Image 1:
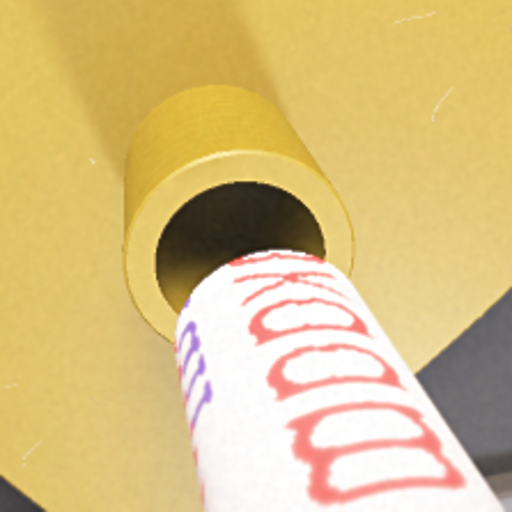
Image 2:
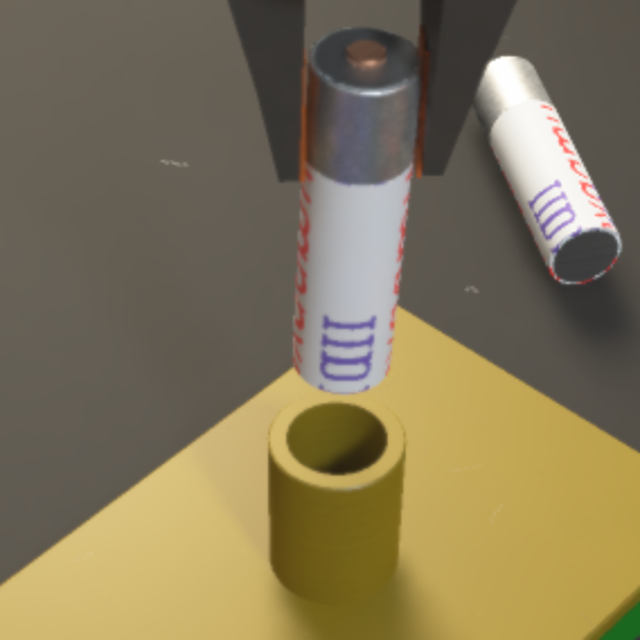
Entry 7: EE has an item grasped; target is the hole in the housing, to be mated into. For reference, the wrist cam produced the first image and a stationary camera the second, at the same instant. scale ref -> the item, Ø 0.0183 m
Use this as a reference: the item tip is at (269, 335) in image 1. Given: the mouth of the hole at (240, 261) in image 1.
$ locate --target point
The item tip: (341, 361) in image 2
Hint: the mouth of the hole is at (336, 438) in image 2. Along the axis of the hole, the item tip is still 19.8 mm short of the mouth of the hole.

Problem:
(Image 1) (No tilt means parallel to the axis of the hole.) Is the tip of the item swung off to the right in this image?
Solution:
No.

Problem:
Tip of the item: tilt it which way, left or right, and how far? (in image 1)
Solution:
2° to the right
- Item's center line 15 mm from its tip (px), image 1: (303, 418)
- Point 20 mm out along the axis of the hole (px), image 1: (265, 341)
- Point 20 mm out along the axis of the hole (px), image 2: (339, 362)
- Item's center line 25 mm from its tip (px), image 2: (349, 255)
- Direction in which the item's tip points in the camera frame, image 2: [-0.04, 0.62, 0.79]
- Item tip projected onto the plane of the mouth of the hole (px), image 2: (339, 436)
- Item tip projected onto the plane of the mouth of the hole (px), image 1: (245, 256)

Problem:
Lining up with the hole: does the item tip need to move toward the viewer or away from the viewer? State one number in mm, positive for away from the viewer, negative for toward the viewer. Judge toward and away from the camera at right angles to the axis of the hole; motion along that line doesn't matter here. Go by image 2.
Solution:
-0.6
